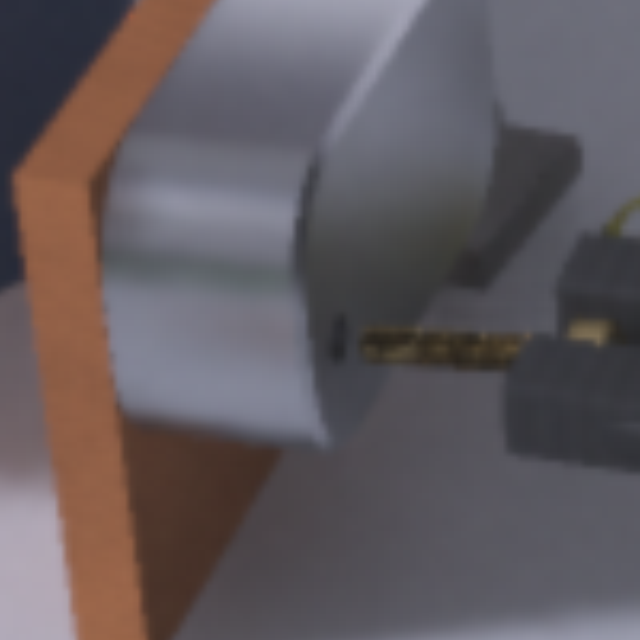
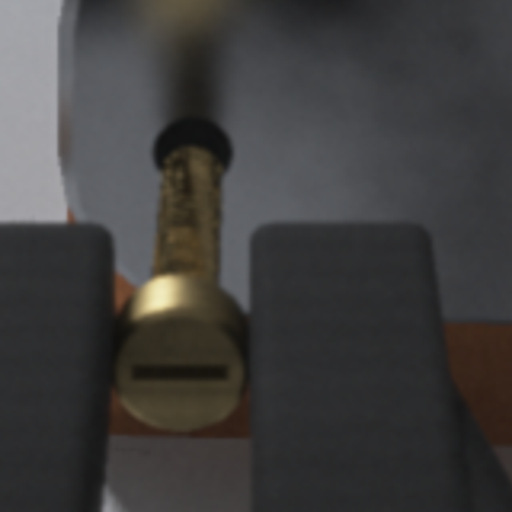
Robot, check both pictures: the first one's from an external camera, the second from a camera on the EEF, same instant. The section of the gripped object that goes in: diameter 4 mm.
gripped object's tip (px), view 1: (366, 344)
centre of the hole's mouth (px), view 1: (339, 340)
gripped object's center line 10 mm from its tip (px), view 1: (462, 350)
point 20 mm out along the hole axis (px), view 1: (535, 362)
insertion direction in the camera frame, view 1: [-0.91, -0.04, 0.40]
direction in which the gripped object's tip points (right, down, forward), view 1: [-0.89, 0.01, 0.45]
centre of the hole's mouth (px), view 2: (192, 152)
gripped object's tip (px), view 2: (192, 173)
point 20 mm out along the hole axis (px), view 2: (191, 316)
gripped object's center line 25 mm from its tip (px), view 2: (180, 366)
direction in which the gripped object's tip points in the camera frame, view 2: [0.01, -0.38, 0.92]
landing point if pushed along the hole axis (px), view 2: (192, 152)
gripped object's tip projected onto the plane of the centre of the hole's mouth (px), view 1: (338, 341)

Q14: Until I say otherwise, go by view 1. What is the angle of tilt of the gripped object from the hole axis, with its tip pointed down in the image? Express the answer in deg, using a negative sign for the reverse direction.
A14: +2

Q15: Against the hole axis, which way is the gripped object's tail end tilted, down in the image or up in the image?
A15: up

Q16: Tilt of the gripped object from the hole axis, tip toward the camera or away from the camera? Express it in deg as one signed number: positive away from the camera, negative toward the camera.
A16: +3

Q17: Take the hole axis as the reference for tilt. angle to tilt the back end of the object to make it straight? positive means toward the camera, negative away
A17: -3°
